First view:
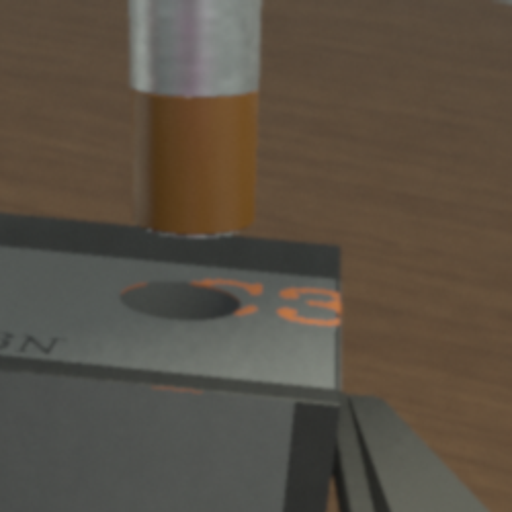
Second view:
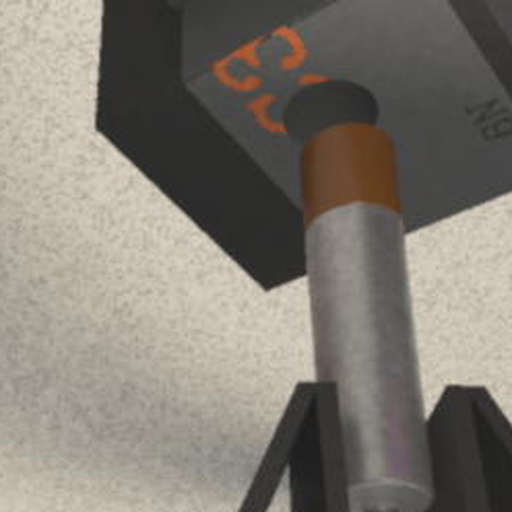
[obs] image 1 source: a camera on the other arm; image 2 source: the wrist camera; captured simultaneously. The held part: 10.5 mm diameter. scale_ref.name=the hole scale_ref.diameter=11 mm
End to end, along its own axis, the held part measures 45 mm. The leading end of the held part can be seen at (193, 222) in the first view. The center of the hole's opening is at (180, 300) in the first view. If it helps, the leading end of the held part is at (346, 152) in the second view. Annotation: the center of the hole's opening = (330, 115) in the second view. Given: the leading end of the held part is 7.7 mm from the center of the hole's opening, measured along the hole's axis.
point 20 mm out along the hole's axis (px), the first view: (195, 70)
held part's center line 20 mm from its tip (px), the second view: (360, 300)
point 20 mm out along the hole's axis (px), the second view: (338, 249)
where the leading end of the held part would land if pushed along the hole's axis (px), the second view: (342, 103)
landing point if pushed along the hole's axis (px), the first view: (187, 308)

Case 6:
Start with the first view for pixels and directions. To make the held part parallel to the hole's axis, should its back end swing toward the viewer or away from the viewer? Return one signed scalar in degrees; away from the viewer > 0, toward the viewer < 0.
-1

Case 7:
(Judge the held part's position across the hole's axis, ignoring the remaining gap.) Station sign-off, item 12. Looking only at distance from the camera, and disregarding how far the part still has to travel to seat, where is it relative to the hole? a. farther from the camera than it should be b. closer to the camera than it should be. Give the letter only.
b

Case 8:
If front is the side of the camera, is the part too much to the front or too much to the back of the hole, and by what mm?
Too much to the front, 2 mm.

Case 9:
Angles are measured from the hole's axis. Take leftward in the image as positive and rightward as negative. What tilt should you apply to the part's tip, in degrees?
3°

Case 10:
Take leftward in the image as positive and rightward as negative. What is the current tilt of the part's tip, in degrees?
-3°

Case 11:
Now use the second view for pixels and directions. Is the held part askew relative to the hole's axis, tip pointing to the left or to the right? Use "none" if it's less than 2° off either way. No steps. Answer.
none

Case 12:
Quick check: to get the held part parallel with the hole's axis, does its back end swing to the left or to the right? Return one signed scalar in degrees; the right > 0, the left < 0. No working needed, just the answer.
-1
